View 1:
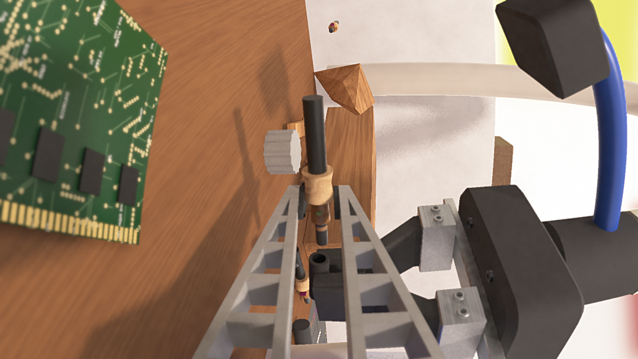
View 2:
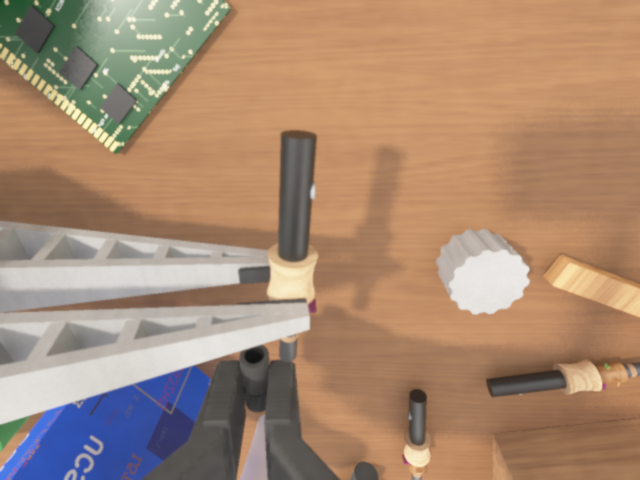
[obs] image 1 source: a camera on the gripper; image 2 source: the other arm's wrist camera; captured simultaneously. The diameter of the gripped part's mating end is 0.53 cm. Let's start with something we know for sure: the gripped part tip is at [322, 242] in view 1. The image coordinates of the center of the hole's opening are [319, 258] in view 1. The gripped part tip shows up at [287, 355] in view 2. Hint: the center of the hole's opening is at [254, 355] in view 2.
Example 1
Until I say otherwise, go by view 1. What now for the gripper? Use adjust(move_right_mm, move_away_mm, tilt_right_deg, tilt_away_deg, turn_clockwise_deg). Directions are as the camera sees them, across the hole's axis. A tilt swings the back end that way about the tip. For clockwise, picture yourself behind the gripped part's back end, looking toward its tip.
adjust(-1.1, -10.0, 4, -3, 0)
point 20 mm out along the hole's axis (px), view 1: [319, 221]
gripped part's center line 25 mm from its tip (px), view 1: [319, 194]
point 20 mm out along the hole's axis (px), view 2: [249, 307]
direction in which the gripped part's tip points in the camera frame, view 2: [-0.07, 0.87, 0.48]
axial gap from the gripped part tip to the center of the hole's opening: 0 mm
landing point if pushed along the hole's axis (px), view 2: [287, 356]
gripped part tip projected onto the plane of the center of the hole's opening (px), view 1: [322, 243]
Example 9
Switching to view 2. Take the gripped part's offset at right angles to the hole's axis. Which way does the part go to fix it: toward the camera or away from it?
Away from the camera, 2 mm.
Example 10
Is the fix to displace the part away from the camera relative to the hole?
Yes
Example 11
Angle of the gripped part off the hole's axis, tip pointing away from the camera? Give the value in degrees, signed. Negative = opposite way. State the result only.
-4
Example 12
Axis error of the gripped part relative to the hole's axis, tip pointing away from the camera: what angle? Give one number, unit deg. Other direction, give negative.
-4
